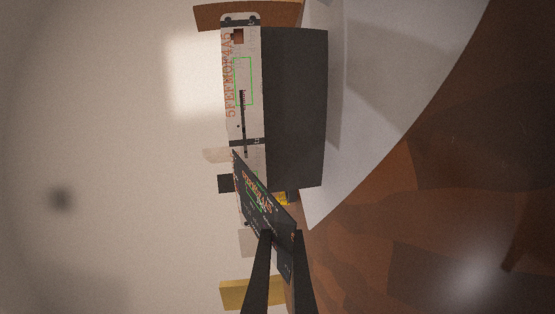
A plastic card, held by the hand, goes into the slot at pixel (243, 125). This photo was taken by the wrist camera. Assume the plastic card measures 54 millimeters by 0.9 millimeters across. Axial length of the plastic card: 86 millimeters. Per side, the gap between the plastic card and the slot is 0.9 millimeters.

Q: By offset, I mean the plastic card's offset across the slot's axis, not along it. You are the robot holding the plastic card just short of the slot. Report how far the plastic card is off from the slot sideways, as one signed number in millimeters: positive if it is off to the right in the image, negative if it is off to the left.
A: -8.3 mm
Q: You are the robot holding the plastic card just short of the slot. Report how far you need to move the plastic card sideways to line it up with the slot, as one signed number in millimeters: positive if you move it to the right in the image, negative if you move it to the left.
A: +8.3 mm
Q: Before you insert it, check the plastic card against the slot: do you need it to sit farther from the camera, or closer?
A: Closer
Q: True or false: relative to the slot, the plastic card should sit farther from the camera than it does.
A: False
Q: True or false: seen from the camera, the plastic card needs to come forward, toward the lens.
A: True
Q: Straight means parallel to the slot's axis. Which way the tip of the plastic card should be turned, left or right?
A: It should be turned to the right.
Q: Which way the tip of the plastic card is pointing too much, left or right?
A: It points too much to the left.
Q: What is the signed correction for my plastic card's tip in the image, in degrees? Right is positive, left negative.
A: 17°
